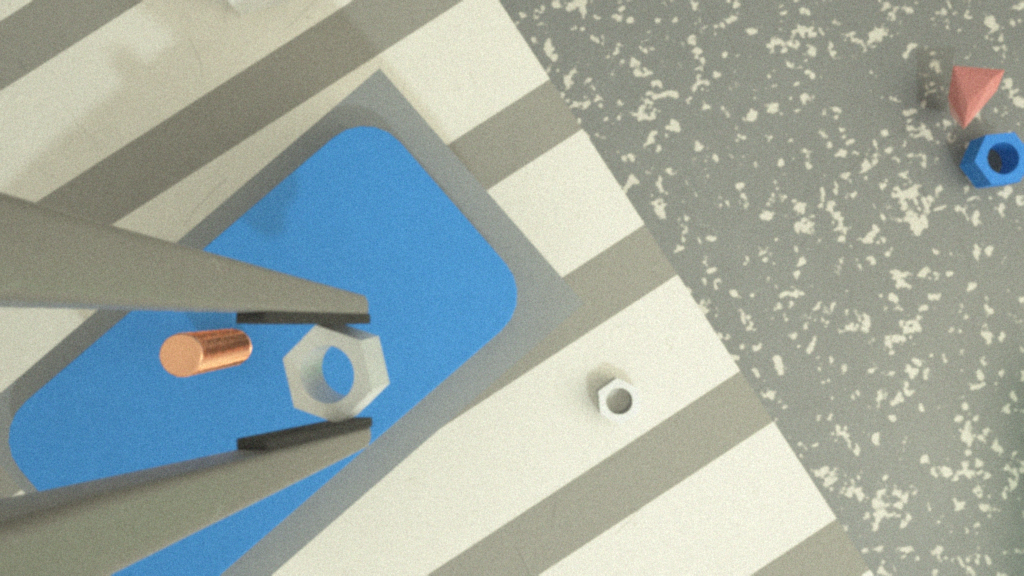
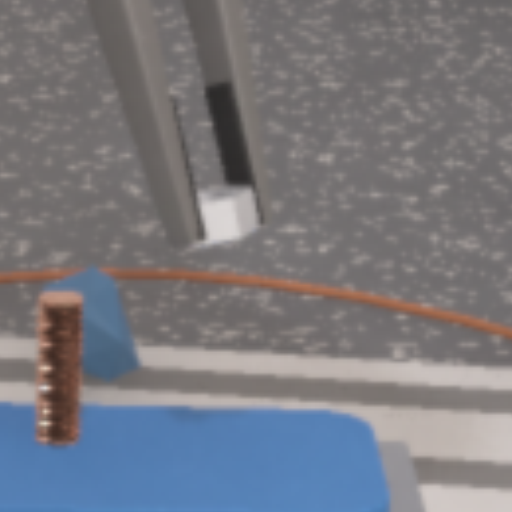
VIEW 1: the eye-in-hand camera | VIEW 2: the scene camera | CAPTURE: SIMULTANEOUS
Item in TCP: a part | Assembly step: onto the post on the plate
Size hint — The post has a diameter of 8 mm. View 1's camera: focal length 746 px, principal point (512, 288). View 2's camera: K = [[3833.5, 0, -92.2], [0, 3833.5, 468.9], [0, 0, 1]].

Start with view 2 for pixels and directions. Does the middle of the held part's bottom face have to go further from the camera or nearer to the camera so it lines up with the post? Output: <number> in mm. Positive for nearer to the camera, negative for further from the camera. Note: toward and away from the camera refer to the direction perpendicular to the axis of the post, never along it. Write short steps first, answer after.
View 2: leading end at (215, 237), post at (61, 296)
View 1: leading end at (347, 367), post at (180, 355)
Let g be the gap along the axis, d the offset away from view 2's camera, and s the offset to the right in view 2
s ≈ 25.3 mm
In view 2 it looks 10.2 mm out along the axis: 0.96 g + 0.28 d - 0.01 s = 10.2
In view 1 it looks 5.8 mm across the axis (down is positive): -0.86 d - 0.51 s = 5.8
Solving: g = 17.2 mm, d = -21.7 mm
=> -21.7

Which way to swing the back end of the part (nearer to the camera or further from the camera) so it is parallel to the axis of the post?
Nearer

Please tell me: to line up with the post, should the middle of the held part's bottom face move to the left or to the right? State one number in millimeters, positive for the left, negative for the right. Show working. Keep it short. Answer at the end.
Leading end at (215, 237), post at (61, 296)
Gap along the axis ≈ 17.3 mm
Pushed straight on, it lands at (211, 338)
Its miss has a component of 151.3 px to the right
Scale that way ≈ 5.98 px/mm
Offset = 151.3 / 5.98 = 25.3 mm
=> +25.3

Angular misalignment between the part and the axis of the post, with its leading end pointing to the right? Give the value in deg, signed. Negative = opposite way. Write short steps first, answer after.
Leading end at (215, 237)
10 mm back along its center line: (203, 177)
If it were straight, that would be at (217, 177)
The difference has a component of 13.3 px to the left
At about 6.18 px/mm, that's 13.3 / 6.18 = 2.2 mm
Its back end leans asin(2.2 / 10) = 13° that way, so its leading end points to the right
=> +13
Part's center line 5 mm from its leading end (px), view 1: (332, 372)
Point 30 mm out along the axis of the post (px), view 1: (84, 369)
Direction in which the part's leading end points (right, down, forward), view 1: [0.22, -0.04, 0.97]
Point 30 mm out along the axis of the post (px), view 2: (65, 124)
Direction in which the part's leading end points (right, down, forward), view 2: [0.20, 0.96, 0.21]
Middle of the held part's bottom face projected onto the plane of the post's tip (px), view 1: (368, 359)

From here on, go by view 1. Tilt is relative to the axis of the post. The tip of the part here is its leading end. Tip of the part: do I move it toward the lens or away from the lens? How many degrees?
Away from the lens, 14°
